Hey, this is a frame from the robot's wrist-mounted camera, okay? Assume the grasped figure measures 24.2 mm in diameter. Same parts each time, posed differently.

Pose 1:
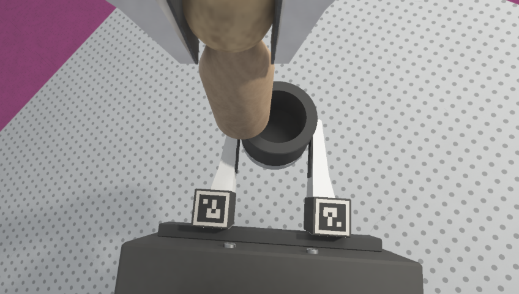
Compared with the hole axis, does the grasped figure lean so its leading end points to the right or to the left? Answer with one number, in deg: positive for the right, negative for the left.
0.0
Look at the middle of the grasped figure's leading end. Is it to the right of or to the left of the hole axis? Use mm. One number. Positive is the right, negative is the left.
-16.2

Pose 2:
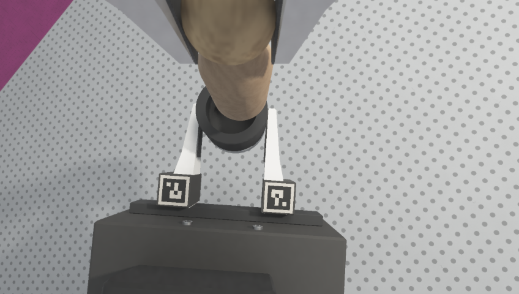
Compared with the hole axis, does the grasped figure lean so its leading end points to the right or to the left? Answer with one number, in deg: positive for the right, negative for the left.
0.0
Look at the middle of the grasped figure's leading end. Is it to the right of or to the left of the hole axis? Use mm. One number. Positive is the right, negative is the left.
5.5

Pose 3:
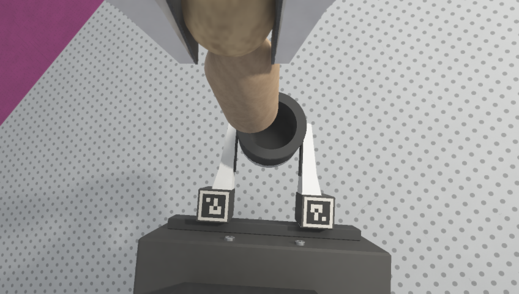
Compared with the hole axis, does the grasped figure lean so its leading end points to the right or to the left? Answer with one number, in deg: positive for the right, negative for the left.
3.7
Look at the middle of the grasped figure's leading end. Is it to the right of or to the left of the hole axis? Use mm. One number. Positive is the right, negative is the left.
-10.2

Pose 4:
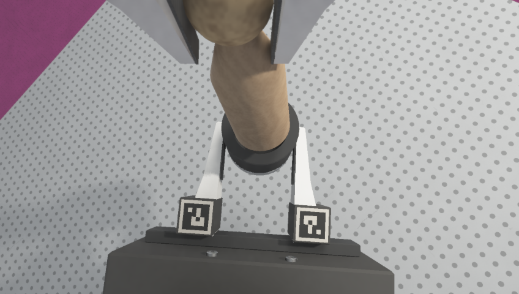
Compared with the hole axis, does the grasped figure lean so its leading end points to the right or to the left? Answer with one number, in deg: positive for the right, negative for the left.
9.2
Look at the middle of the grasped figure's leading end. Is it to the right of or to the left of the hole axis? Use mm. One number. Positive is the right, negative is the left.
0.7

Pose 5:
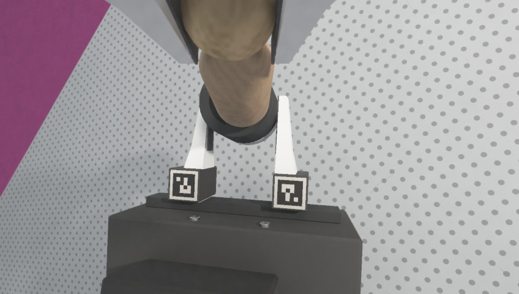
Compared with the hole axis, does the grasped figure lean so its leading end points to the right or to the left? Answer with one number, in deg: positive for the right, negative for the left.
-10.7
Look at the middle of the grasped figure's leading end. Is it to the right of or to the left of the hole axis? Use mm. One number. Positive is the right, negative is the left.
4.7

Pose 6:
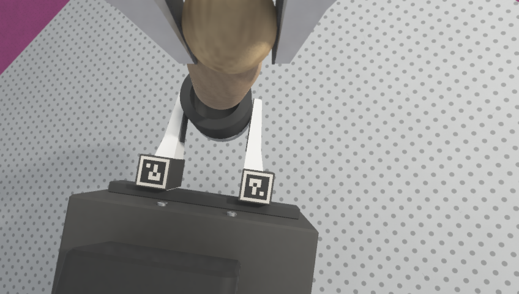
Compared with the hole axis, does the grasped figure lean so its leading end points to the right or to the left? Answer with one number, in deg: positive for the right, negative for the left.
-5.0
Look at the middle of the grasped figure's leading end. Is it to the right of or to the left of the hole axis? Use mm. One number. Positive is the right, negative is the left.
4.0

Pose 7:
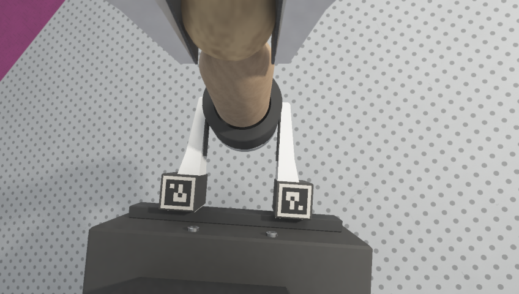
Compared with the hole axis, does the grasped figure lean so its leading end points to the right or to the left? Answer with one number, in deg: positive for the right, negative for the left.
0.0
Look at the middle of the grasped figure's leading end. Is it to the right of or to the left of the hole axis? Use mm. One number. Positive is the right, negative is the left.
0.0

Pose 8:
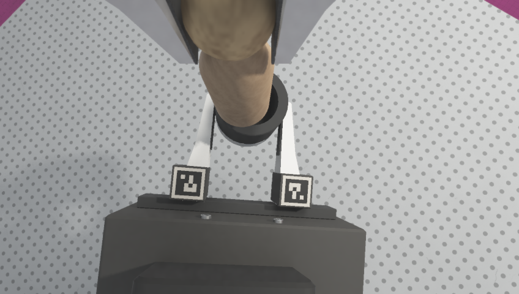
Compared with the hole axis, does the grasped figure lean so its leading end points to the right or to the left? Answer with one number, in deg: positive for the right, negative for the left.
6.7
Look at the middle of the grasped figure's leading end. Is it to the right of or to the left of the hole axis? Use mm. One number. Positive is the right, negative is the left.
-4.3
